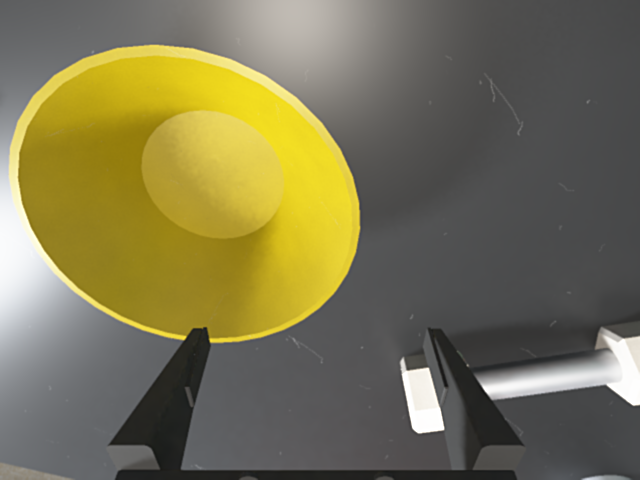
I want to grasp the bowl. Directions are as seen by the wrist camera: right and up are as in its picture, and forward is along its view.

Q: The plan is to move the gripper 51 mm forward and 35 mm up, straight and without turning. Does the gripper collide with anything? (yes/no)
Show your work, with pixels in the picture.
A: Path of the gripper's tip: [317, 336] to [317, 242]
Height above the table: 105 mm to 43 mm
Nothing is in the way.
Answer: no

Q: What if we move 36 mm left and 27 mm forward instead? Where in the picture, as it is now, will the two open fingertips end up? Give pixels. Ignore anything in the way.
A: [144, 322] and [327, 322]

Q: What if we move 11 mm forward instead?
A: [216, 330] and [418, 330]

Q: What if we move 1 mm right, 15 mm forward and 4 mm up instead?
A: [222, 318] and [418, 319]

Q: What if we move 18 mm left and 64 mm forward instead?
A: [207, 308] and [360, 308]
